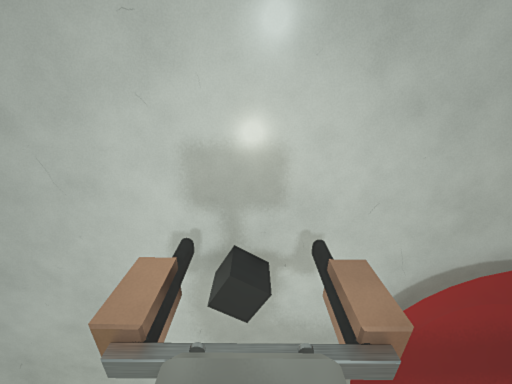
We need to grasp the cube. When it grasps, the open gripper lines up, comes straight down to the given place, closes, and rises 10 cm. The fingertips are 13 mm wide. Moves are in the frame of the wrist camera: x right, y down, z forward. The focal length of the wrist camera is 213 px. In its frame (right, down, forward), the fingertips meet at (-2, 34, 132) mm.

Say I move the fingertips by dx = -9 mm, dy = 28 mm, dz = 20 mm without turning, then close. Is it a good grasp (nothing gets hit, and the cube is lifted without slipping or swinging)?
Yes.

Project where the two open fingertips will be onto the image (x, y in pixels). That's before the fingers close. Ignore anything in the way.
(190, 278) and (291, 279)

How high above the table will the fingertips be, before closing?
17 mm

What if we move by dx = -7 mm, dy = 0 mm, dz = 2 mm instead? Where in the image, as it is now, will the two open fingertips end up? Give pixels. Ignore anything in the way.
(183, 244) and (298, 246)

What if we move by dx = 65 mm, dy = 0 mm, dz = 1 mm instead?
(300, 245) and (415, 246)

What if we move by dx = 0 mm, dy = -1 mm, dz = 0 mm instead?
(194, 243) and (311, 244)
